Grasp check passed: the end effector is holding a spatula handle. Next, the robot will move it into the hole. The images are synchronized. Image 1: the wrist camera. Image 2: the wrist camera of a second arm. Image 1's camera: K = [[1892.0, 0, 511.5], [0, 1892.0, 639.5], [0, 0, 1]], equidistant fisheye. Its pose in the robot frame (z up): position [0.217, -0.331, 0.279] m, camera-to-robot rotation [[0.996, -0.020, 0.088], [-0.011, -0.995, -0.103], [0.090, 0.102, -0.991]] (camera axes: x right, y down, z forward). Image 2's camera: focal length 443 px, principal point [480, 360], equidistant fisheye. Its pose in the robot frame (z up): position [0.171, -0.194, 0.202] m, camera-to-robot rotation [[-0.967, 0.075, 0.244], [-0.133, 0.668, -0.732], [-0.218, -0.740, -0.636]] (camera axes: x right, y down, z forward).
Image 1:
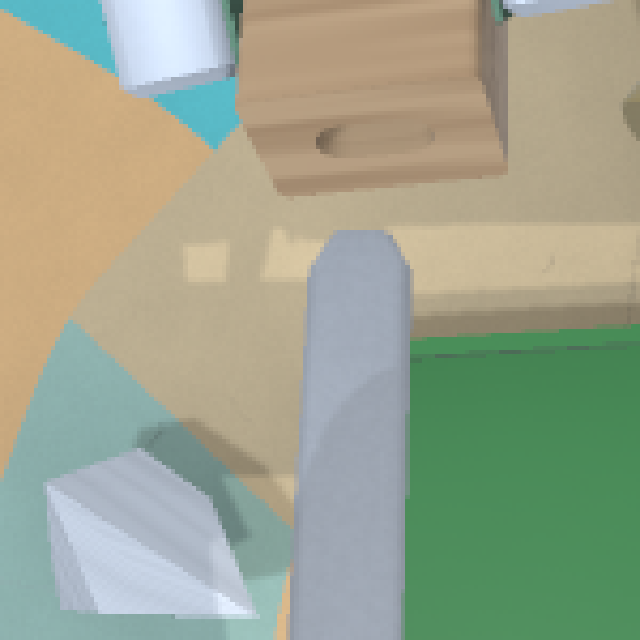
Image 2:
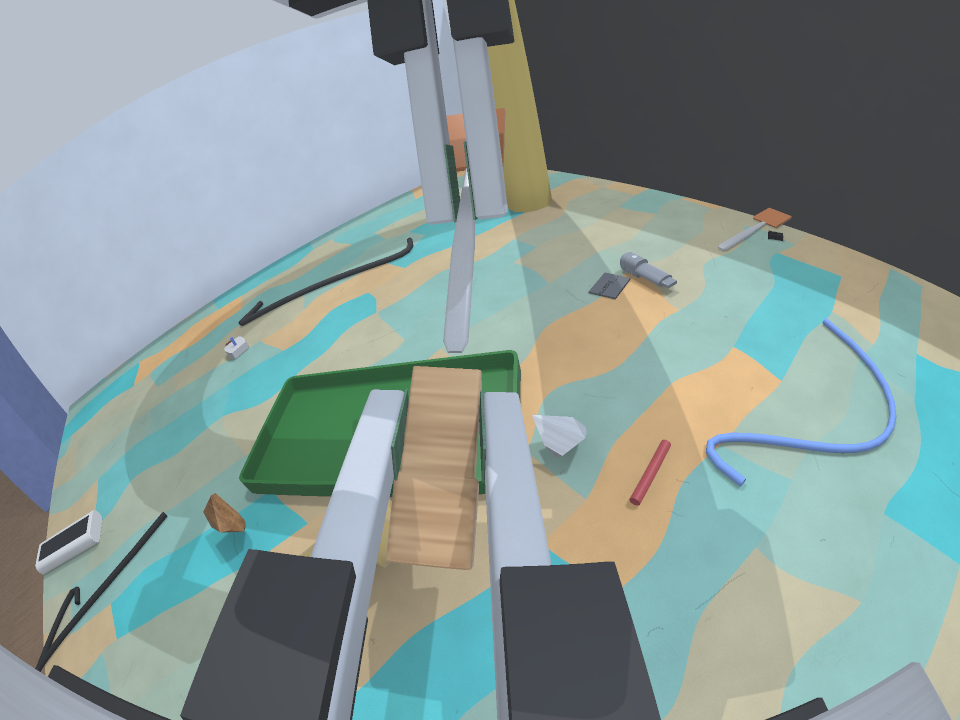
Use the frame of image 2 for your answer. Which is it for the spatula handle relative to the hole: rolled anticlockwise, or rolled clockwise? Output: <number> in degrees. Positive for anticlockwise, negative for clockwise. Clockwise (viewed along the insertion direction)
-12
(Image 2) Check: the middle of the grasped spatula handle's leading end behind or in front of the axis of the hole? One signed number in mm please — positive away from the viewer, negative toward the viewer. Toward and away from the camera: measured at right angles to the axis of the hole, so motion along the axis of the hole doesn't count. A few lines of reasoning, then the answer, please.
Image 2: leading end at [454, 352], hole at [448, 377]
Image 1: leading end at [361, 238], hole at [374, 139]
Let g be the gap along the axis, d the offset away from image 2's camera, and s the offset to the right in image 2
s ≈ 1.3 mm
In image 2 it looks 9.3 mm out along the axis: 0.93 g - 0.36 d = 9.3
In image 1 it looks 9.2 mm out along the axis: 0.84 g + 0.51 d + 0.19 s = 9.2
Solving: g = 10.3 mm, d = 0.7 mm
Final answer: 0.7
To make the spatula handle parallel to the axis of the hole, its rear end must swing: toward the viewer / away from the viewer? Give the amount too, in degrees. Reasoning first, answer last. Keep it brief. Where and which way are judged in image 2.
Leading end at [454, 352]
50 mm back along its center line: [464, 235]
If it were straight, that would be at [466, 243]
The difference has a component of 8.0 px toward the viewer
At about 1.51 px/mm, that's 8.0 / 1.51 = 5.3 mm
Its rear end leans asin(5.3 / 50) = 6° that way, so its leading end points away from the viewer
Final answer: away, 6 degrees
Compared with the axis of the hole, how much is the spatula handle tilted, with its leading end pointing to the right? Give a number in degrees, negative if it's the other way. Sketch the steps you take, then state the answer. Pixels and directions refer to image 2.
Leading end at [454, 352]
50 mm back along its center line: [464, 235]
If it were straight, that would be at [466, 243]
The difference has a component of 3.1 px to the left
At about 2.43 px/mm, that's 3.1 / 2.43 = 1.3 mm
Its rear end leans asin(1.3 / 50) = 1° that way, so its leading end points to the right
Final answer: 1
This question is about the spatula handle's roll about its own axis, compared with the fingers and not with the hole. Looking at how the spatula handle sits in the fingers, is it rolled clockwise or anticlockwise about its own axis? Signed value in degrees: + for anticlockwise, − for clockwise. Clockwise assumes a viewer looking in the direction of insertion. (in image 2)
0
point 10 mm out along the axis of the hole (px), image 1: [372, 229]
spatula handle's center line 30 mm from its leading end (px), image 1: [349, 524]
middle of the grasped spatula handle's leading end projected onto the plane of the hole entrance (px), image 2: [452, 378]
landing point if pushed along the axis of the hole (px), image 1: [364, 145]
